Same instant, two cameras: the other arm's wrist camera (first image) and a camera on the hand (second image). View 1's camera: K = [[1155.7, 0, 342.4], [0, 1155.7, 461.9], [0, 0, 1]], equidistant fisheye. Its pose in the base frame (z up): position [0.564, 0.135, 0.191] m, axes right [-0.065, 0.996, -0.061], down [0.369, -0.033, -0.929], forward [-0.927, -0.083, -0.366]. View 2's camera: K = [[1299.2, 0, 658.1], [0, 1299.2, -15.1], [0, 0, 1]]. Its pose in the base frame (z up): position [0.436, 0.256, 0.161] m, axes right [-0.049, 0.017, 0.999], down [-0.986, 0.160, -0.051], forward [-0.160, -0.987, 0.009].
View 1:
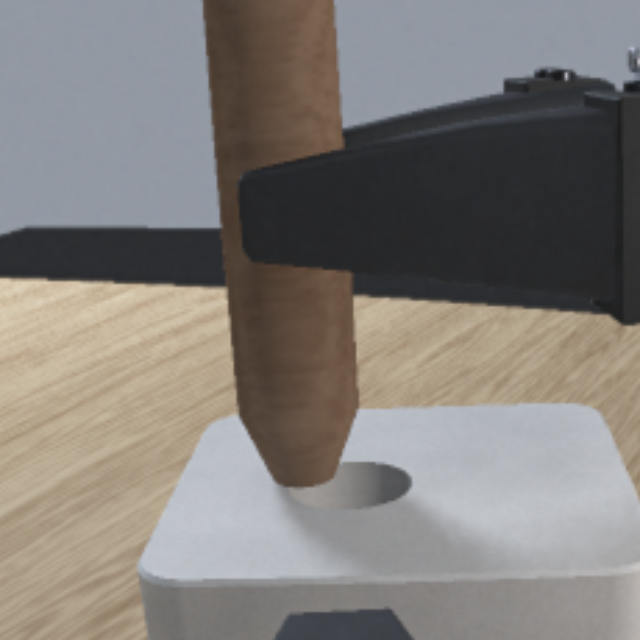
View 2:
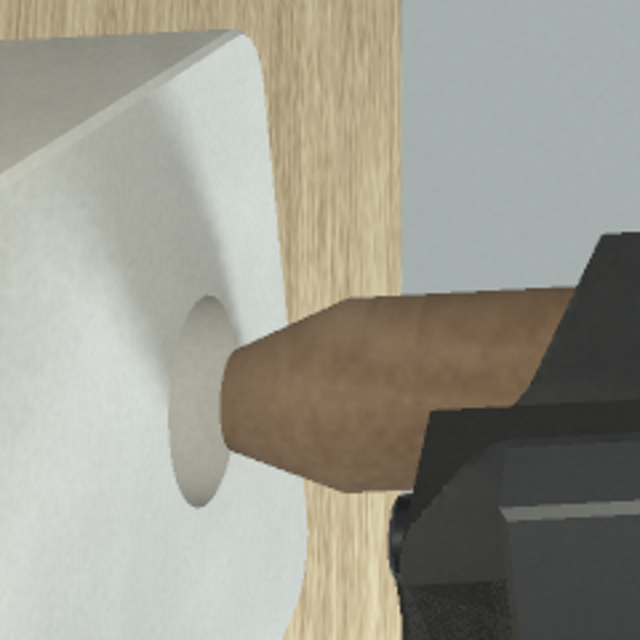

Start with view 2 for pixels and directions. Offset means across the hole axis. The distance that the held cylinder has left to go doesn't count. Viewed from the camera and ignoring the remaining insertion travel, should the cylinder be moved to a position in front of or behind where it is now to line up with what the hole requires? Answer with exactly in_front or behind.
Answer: in_front

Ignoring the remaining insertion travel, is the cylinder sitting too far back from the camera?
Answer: Yes.
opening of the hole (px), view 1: [350, 484]
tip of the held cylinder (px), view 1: [304, 475]
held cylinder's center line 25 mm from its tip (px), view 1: [293, 346]
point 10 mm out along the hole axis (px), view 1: [347, 433]
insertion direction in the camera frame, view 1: [0.06, 0.93, 0.37]
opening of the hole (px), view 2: [206, 399]
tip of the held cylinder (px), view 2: [236, 399]
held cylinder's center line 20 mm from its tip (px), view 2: [404, 390]
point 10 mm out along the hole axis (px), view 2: [295, 394]
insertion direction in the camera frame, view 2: [-1.00, 0.05, -0.01]
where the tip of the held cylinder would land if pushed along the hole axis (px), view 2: [234, 399]
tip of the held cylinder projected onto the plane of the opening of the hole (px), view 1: [304, 476]
